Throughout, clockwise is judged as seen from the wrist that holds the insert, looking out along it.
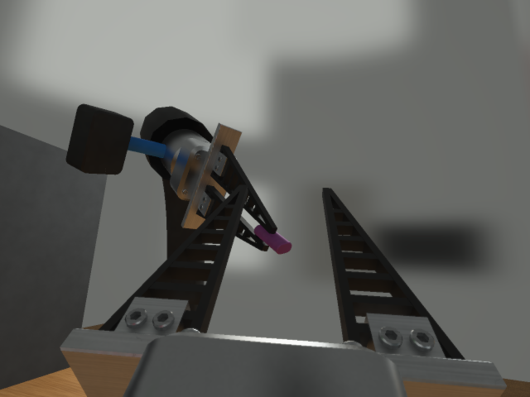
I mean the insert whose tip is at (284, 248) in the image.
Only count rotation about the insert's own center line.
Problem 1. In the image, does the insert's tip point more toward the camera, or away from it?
Toward
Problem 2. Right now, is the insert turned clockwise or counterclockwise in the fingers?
Clockwise
